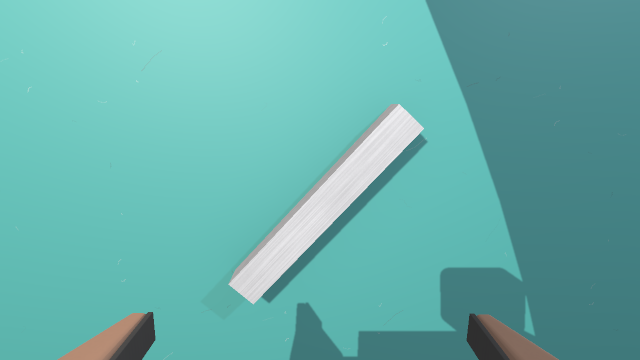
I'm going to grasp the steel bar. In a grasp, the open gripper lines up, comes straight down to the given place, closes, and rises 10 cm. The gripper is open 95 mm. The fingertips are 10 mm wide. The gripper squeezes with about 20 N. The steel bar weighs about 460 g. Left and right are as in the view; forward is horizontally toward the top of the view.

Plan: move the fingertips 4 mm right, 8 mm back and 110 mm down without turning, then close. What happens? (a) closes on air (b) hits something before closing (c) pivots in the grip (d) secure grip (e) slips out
c

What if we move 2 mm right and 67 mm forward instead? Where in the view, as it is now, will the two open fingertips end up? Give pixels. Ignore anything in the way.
(136, 96) and (494, 102)

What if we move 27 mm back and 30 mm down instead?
(194, 340) and (430, 340)

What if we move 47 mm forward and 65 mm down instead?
(208, 145) and (416, 148)

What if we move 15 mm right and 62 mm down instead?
(245, 245) and (444, 247)

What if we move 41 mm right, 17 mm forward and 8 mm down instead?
(292, 259) and (588, 261)
